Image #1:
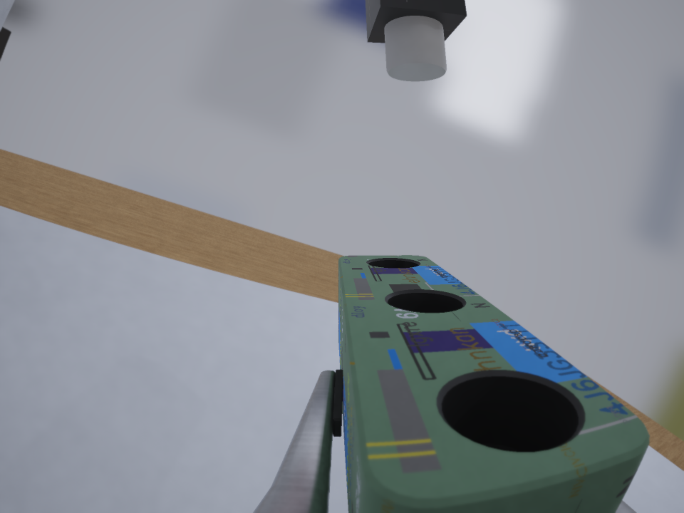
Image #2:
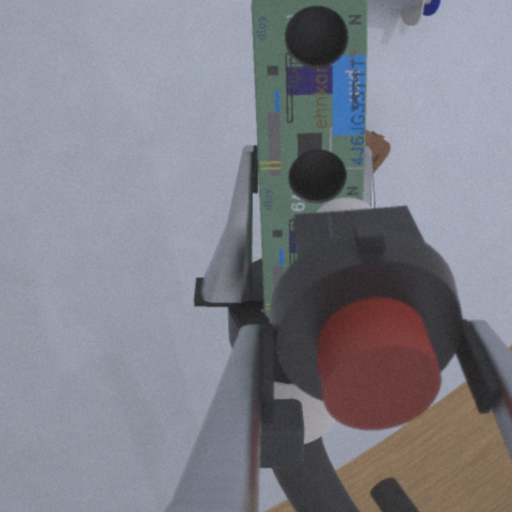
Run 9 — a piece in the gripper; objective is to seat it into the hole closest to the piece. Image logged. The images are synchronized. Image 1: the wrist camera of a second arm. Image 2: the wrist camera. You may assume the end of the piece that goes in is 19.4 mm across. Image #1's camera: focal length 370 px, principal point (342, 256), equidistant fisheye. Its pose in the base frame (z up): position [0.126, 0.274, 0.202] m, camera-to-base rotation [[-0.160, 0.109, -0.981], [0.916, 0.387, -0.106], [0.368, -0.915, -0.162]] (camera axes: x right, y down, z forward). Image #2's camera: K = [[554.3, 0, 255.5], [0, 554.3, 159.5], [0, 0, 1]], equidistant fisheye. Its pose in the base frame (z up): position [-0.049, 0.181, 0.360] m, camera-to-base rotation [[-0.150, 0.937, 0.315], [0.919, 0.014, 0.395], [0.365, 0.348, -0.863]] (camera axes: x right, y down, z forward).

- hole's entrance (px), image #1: (425, 300)
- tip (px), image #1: (416, 72)
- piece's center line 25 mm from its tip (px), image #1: (411, 6)
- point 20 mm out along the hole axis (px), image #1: (428, 229)
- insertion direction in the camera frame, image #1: [0.00, 0.98, 0.17]
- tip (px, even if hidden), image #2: (344, 228)
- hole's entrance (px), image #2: (317, 177)
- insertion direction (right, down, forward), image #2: [0.00, -0.38, 0.93]
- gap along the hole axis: 0.0690 m
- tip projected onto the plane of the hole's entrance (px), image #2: (318, 140)
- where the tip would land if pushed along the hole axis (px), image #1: (414, 286)
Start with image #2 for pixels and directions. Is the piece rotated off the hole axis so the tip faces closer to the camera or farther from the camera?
farther
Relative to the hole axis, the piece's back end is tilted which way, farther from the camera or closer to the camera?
closer
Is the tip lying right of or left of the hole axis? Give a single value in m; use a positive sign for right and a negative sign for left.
+0.0041
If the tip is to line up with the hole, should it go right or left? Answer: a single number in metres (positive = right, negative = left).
-0.0041
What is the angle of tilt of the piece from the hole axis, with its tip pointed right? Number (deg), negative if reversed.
+1
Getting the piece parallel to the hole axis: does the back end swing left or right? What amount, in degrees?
right, 1 deg
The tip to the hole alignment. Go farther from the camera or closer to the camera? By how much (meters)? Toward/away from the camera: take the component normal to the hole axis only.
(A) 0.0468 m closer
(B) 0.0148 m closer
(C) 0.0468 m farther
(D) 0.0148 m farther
D
